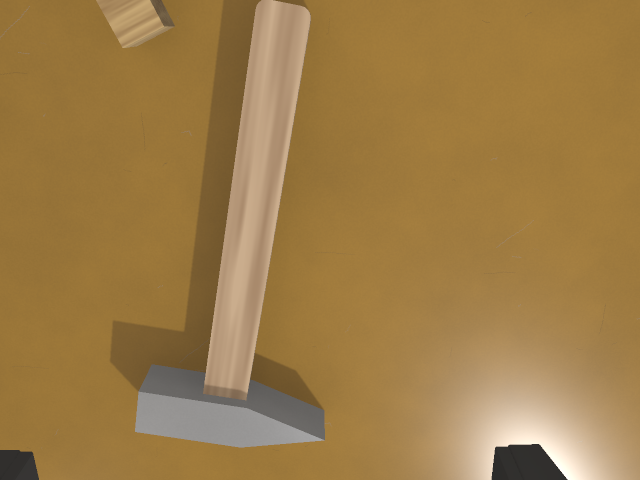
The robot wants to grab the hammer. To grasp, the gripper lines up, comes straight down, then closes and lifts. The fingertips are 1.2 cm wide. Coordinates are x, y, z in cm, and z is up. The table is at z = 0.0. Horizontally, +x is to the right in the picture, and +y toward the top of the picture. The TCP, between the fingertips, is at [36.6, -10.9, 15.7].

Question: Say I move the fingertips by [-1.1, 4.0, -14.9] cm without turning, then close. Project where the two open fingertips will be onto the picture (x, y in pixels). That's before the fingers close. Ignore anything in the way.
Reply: [166, 113] and [365, 111]

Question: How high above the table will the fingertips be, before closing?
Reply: 0.8 cm

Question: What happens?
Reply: It swings in the fingers, since they grip too far from its center of mass.
